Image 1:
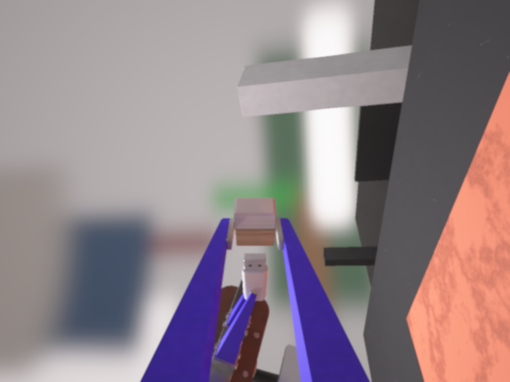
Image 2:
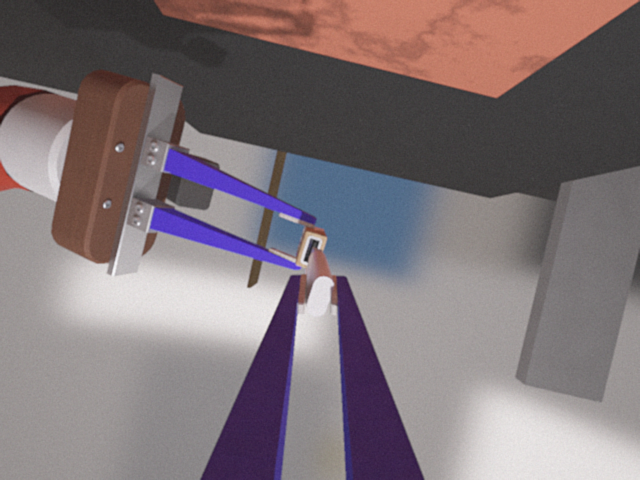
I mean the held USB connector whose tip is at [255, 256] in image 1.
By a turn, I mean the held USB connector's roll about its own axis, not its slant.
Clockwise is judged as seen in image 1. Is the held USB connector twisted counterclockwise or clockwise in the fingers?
counterclockwise

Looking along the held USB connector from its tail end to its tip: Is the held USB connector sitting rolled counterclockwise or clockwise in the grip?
clockwise
